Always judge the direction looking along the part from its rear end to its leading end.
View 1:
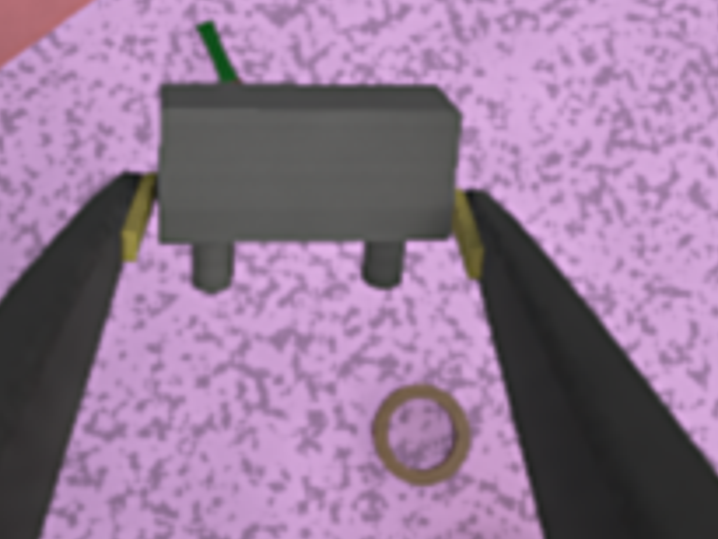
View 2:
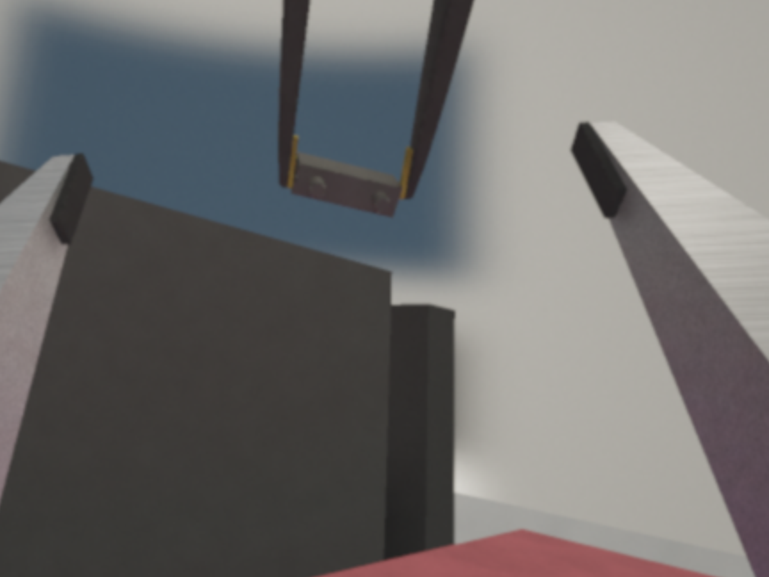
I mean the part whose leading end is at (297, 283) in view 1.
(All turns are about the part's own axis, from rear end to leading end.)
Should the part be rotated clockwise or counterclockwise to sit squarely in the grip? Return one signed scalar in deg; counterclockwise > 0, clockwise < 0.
-8
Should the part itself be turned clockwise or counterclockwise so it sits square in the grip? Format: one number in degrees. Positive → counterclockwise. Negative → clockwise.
-8
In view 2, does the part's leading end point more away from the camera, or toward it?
toward
